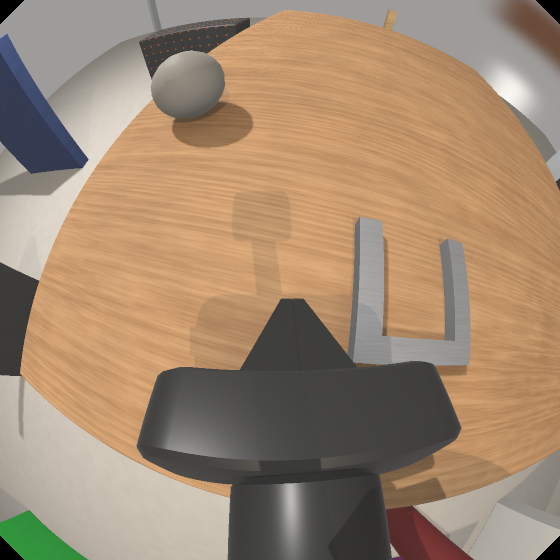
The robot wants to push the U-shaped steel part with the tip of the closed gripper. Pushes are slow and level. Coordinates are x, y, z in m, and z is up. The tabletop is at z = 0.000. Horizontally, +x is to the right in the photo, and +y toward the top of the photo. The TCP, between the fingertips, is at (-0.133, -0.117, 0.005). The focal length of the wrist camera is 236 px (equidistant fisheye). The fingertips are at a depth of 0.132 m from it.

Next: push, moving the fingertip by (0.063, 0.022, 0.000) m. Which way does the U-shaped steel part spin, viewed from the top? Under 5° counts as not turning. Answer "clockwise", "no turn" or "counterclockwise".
clockwise

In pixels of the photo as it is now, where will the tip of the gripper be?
(389, 266)

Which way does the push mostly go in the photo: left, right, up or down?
right

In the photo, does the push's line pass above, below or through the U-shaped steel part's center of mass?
Above it
